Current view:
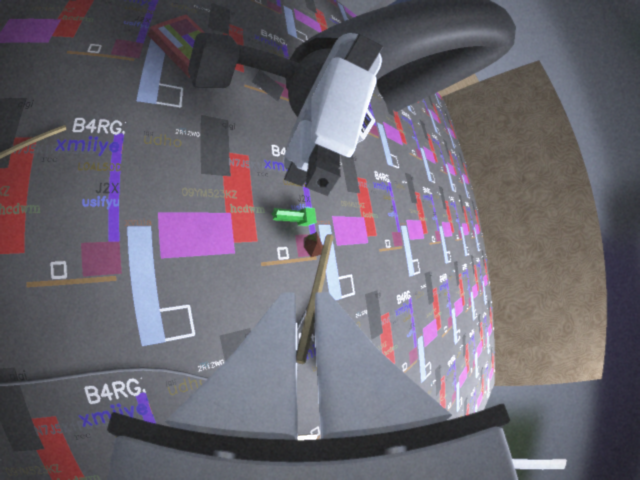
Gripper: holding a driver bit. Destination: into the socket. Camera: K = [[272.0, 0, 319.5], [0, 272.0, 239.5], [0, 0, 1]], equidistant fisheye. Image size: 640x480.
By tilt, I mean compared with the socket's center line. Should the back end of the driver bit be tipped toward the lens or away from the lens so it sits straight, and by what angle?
Away from the lens, 6°
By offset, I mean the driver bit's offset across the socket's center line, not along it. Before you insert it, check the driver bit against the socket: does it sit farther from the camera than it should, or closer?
Farther
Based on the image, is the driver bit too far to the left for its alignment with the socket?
No
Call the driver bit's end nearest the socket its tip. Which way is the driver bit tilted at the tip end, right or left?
Right
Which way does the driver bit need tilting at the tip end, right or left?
Left
